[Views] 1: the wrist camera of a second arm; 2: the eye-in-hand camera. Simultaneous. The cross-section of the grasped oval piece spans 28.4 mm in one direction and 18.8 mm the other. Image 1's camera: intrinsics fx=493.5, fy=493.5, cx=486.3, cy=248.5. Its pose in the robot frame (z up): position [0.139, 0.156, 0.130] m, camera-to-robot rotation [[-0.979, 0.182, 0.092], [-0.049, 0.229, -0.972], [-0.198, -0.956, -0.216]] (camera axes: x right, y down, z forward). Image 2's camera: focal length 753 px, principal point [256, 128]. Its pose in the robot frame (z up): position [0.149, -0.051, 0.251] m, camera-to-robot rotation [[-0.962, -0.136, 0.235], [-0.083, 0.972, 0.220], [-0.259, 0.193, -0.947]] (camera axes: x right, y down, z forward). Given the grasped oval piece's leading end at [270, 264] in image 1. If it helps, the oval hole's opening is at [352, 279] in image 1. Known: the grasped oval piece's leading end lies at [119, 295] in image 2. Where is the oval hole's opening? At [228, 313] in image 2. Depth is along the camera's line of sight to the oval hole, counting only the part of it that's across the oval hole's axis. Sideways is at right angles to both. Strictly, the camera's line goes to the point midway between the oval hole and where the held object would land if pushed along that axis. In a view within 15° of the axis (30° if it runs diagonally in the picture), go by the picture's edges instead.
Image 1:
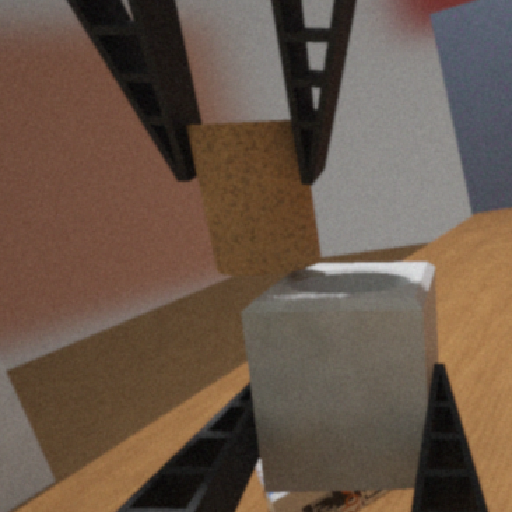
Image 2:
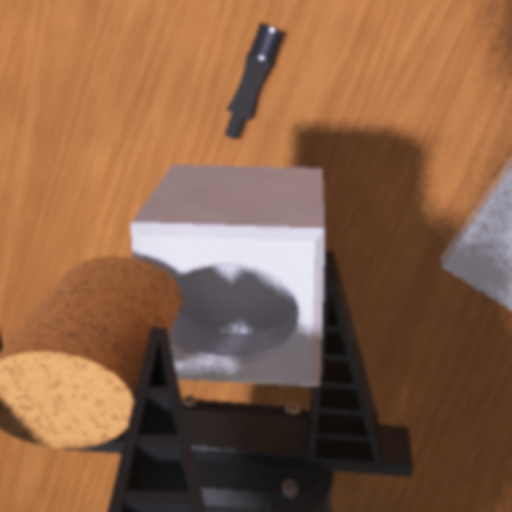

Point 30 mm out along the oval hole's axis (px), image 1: [343, 169]
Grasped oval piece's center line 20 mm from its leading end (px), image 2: [90, 342]
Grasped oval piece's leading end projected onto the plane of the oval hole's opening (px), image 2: [123, 289]
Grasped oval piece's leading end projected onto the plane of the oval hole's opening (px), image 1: [271, 276]
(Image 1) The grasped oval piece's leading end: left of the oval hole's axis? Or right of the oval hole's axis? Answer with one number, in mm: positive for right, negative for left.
-20.9
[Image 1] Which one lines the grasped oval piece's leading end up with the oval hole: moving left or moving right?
Right
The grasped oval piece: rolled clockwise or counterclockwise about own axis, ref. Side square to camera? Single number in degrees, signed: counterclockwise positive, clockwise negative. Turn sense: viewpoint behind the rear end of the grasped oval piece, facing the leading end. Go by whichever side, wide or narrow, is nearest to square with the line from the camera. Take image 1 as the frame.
-23
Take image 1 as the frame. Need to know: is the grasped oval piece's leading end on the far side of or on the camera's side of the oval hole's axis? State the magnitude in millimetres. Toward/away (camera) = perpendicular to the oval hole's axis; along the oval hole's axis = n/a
12.5 mm to the far side
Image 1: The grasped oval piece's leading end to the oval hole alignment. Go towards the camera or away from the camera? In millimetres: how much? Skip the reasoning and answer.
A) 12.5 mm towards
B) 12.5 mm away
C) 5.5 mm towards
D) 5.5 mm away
A
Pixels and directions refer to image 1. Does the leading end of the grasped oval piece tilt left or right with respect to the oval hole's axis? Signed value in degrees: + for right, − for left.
3
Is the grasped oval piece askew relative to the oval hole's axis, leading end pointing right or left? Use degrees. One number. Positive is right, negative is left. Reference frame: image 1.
3
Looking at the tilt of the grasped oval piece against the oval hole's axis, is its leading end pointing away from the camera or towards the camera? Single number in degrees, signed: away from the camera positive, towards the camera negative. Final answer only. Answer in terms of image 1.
1
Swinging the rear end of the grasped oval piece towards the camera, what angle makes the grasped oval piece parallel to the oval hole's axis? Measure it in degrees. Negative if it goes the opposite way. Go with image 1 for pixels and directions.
-1
